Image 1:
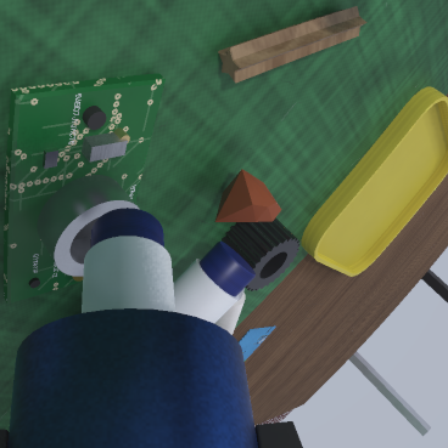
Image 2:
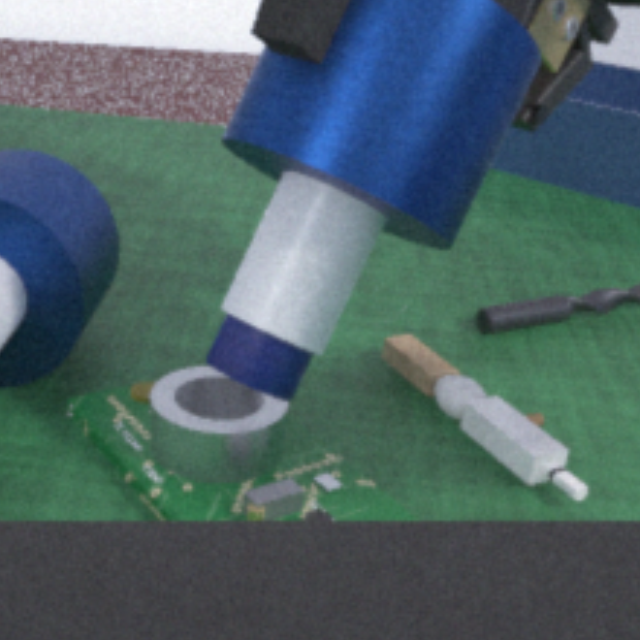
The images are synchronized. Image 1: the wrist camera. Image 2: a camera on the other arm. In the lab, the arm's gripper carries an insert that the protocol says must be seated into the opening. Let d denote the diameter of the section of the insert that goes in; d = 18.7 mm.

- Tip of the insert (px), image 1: (127, 231)
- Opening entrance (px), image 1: (100, 240)
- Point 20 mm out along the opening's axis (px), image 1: (136, 289)
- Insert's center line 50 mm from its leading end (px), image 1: (131, 413)
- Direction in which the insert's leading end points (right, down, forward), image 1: [-0.08, -0.68, 0.73]
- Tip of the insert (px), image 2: (247, 382)
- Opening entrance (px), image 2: (219, 397)
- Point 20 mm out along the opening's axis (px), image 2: (225, 309)
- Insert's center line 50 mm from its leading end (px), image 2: (358, 145)
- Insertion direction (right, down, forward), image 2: [-0.08, 0.88, 0.46]
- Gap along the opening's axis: 9.6 mm
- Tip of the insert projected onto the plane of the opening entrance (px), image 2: (244, 424)
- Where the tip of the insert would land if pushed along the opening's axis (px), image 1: (109, 208)
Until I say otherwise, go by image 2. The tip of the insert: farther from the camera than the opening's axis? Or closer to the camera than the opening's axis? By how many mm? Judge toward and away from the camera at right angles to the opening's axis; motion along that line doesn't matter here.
Closer, 10.3 mm
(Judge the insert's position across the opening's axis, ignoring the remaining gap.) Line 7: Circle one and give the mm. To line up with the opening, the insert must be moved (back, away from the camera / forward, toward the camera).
Back, away from the camera, 10.3 mm
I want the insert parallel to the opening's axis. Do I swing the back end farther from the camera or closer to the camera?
Closer
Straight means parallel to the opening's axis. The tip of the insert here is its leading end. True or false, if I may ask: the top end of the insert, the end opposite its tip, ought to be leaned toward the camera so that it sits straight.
True
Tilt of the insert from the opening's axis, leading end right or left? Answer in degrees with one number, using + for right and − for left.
-21
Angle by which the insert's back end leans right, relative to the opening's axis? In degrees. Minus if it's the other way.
+21
